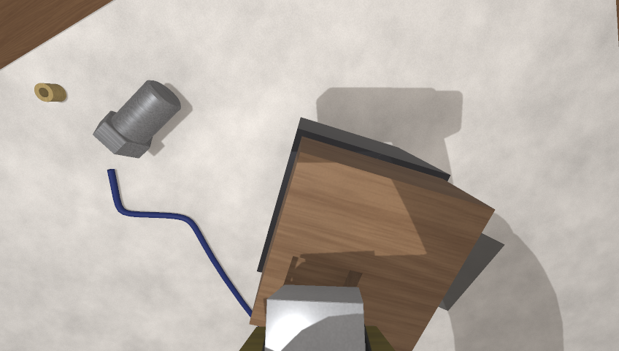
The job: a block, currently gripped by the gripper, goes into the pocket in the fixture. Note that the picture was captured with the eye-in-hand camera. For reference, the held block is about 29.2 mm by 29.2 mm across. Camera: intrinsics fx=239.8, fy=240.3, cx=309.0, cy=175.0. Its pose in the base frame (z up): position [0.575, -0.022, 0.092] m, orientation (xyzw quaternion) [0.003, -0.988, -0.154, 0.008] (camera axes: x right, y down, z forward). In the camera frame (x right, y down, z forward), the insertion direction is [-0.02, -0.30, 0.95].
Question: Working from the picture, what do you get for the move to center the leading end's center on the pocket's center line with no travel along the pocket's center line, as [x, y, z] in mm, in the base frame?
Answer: [0.5, 2.2, 0.0]

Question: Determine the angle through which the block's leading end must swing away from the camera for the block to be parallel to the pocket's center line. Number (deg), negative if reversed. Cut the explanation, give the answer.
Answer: -33

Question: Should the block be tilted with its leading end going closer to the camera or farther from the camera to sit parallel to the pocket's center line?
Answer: Closer

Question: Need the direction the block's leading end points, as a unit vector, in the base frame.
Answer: [-0.16, 0.52, -0.84]

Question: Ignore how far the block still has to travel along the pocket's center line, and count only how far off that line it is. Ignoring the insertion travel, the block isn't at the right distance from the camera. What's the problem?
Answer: It's too close to the camera.

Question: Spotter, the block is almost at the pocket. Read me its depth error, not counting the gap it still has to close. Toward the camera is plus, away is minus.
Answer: +2.2 mm

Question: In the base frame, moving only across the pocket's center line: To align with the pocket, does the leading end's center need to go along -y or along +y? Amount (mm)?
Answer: 2.2 mm +y

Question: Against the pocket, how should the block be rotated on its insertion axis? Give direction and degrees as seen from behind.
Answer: Clockwise 19°

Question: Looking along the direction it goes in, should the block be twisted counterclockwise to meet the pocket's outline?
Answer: No.

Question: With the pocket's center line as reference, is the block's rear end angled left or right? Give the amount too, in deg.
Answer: 7° left

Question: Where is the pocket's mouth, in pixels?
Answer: (317, 293)

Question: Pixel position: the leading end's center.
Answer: (321, 327)

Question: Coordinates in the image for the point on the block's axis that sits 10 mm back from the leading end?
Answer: (318, 338)

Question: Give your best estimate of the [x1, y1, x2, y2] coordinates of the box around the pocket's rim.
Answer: [274, 255, 362, 326]

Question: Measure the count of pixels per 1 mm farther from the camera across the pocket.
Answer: 1.8

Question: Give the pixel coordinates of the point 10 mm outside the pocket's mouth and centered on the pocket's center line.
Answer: (318, 311)

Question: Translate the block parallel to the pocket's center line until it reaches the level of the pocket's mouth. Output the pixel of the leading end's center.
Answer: (318, 289)
